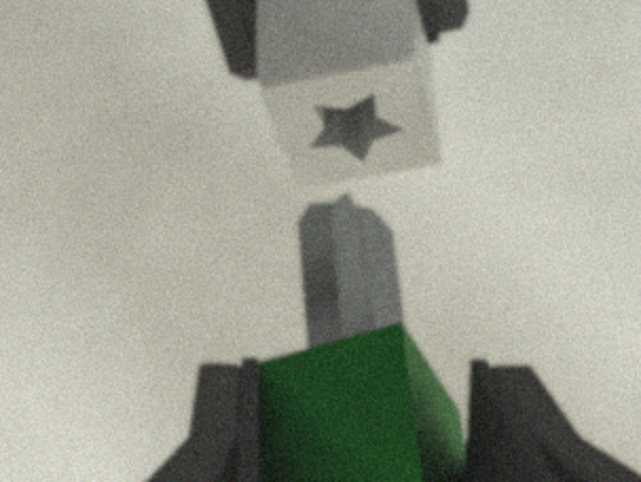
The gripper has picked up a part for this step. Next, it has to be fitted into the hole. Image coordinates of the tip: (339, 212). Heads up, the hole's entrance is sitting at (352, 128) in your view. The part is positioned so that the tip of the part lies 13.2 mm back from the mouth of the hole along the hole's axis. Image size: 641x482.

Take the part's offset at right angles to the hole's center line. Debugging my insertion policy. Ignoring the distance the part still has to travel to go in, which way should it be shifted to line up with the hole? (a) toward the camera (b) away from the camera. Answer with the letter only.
b
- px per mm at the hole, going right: 10.8
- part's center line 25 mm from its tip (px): (365, 474)
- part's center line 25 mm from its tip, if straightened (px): (349, 470)
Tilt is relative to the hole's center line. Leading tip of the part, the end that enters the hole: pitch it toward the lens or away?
Away
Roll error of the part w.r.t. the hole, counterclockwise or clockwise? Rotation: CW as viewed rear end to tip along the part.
counterclockwise
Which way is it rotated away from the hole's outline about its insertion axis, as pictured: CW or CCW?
CCW
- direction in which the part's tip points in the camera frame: [-0.05, -0.84, 0.54]
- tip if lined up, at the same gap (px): (358, 239)
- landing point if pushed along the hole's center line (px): (334, 100)
